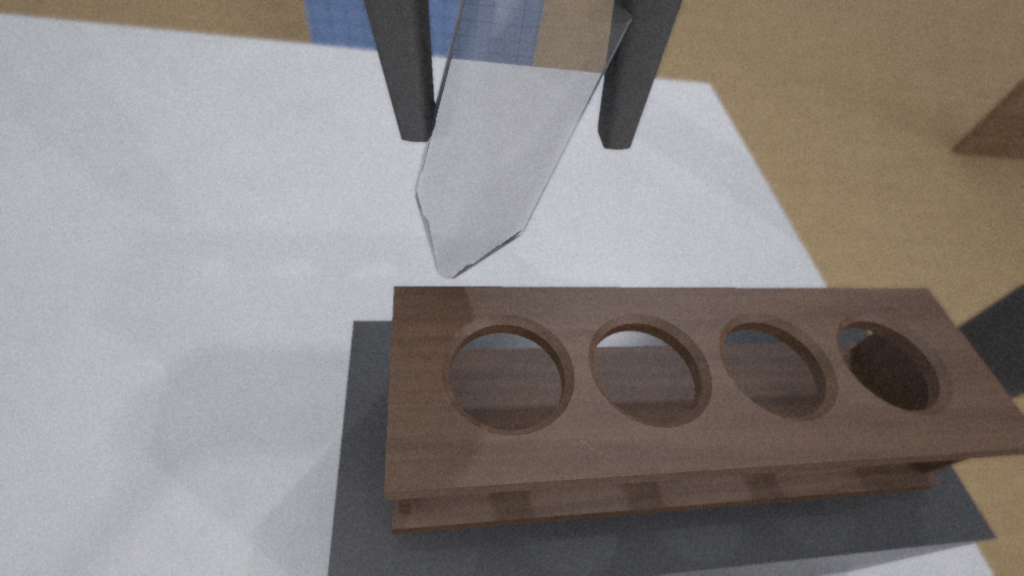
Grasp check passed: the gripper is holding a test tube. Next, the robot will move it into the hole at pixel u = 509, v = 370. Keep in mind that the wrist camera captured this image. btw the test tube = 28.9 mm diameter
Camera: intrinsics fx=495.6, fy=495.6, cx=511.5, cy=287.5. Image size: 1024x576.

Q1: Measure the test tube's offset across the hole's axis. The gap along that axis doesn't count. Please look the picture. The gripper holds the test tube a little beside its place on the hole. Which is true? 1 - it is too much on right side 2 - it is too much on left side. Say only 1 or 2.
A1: 2

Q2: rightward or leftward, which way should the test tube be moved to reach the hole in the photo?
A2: rightward

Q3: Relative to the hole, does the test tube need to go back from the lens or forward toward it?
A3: Forward toward the lens, 28 mm.

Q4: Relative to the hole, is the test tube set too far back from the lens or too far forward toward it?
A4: Too far back from the lens, 28 mm.

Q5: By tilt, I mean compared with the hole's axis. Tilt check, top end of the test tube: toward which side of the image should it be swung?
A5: Left

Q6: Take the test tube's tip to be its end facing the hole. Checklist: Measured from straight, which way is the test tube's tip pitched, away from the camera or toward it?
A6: The tip is pitched 3° toward the camera.

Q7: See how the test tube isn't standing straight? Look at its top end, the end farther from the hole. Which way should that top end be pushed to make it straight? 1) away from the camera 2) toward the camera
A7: 2
